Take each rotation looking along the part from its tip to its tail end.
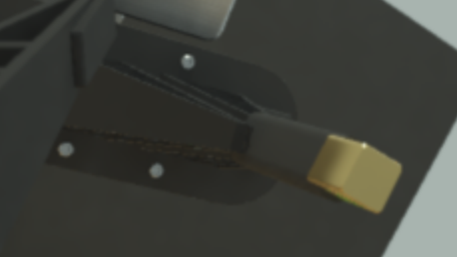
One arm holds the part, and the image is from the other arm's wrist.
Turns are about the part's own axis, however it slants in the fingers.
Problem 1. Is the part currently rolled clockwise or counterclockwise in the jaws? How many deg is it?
clockwise, 14 degrees
